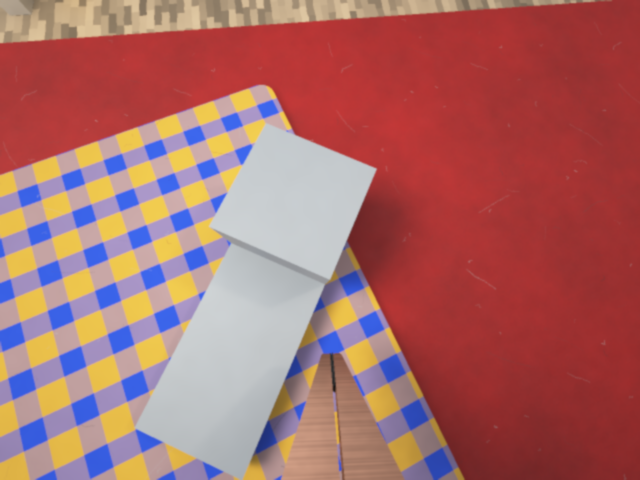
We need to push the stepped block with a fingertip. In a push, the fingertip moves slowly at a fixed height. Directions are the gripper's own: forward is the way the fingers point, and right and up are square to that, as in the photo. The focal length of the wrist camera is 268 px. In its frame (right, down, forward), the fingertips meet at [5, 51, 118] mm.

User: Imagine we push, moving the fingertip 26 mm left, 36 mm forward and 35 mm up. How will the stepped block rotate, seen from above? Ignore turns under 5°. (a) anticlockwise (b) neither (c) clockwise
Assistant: b

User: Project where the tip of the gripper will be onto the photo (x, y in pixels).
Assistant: [275, 244]
